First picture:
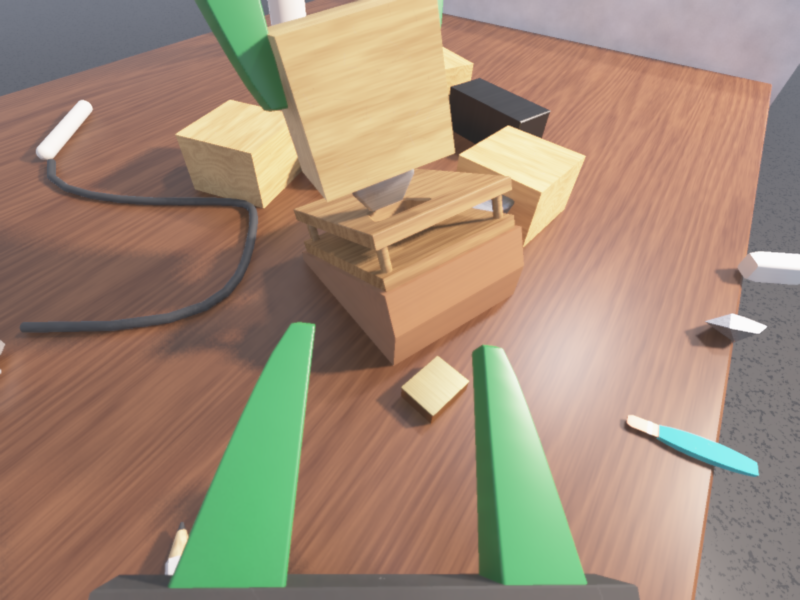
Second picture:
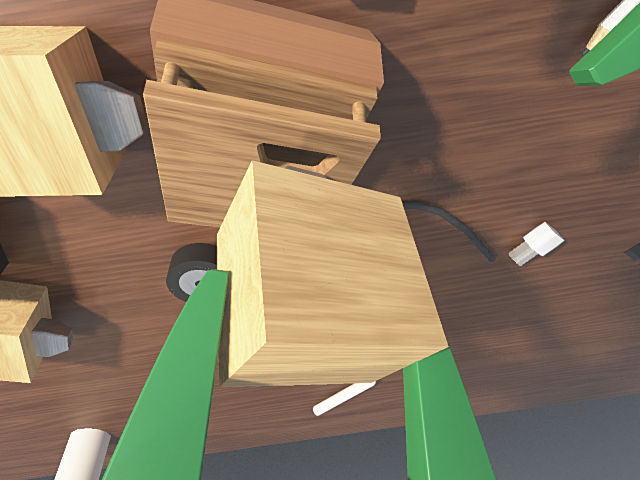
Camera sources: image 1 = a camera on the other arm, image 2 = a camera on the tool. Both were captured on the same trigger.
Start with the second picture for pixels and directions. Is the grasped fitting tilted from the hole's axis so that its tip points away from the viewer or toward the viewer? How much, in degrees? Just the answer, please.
8.0° away
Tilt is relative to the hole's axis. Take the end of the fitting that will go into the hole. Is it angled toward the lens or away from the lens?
Away from the lens
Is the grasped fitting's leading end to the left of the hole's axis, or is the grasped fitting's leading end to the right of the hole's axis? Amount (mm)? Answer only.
2.4 mm right
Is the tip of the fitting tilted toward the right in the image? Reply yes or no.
no
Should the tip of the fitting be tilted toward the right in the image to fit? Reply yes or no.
yes
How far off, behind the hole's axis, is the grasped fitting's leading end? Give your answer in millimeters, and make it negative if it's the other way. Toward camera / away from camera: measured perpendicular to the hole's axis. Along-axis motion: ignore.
4.7
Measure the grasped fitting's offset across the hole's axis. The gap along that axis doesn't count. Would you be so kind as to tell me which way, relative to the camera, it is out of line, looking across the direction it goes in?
Away from the camera
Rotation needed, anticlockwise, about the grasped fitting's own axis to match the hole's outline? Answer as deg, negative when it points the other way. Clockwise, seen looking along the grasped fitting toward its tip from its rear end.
12.7
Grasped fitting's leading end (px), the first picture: [383, 202]
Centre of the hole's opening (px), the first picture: [395, 207]
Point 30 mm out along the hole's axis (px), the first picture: [381, 141]
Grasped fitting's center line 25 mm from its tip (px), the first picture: [371, 151]
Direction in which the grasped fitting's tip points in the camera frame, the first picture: [0.20, 0.76, 0.62]
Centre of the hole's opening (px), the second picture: [295, 164]
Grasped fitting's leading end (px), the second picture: [300, 177]
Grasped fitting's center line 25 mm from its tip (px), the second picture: [308, 227]
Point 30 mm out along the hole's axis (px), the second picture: [293, 231]
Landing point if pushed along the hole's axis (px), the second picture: [301, 171]
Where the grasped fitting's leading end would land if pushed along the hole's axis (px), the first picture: [385, 208]
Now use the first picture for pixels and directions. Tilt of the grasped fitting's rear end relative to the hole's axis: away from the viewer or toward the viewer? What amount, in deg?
11.1° toward
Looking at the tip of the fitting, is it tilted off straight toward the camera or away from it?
Away
